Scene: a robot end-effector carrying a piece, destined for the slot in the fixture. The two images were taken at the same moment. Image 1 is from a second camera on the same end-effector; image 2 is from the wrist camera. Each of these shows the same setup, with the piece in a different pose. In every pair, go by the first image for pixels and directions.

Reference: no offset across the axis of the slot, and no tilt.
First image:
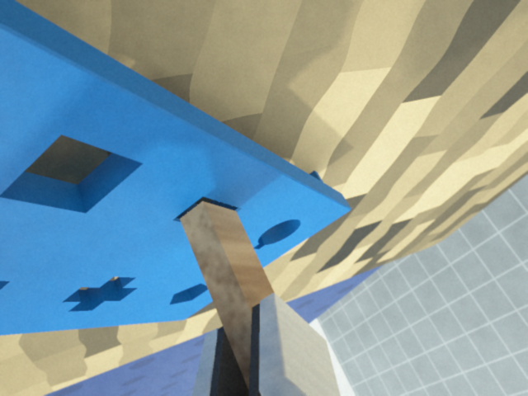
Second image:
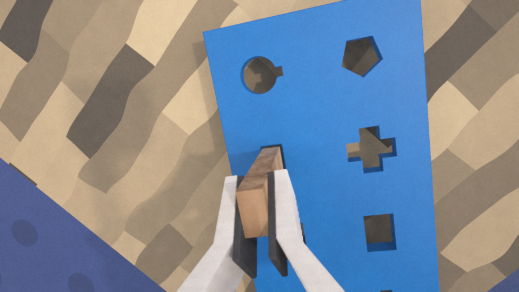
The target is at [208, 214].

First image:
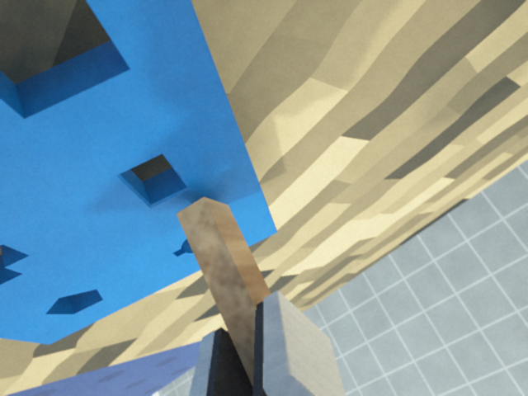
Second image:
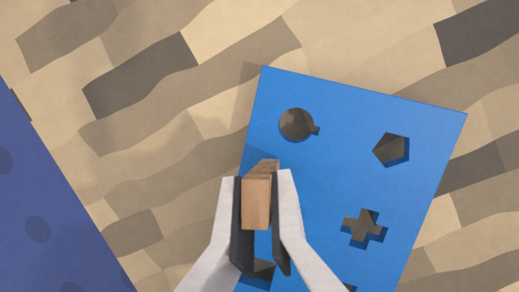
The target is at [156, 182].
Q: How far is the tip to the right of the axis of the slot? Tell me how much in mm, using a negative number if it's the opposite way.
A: 7.5
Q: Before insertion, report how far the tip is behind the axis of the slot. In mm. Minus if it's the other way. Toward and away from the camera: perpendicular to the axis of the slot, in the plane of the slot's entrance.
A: 14.3
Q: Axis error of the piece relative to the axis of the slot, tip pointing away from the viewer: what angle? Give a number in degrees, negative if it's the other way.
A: -9
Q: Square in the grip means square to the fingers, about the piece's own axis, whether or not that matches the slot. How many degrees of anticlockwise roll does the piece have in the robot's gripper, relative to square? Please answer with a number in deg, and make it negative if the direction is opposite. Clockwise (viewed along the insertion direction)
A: -9
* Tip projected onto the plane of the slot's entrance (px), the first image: [199, 199]

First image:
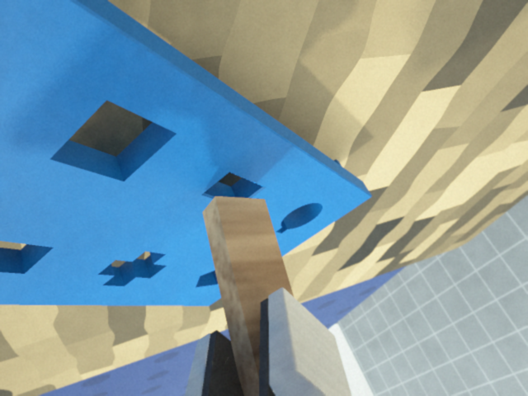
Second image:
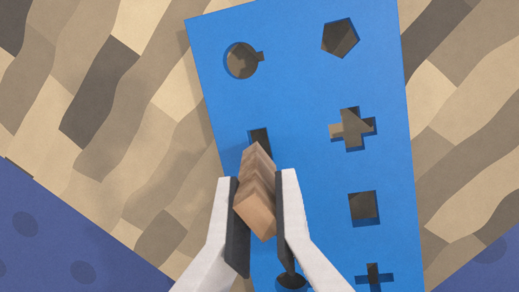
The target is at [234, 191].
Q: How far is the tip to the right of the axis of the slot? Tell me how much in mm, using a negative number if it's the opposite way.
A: -1.8
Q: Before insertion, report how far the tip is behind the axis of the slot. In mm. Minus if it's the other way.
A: -3.7
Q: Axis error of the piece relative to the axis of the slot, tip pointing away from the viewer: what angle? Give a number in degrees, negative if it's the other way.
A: -1
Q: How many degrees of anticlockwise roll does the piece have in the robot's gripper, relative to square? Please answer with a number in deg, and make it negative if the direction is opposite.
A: 26
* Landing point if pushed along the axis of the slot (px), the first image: [226, 187]
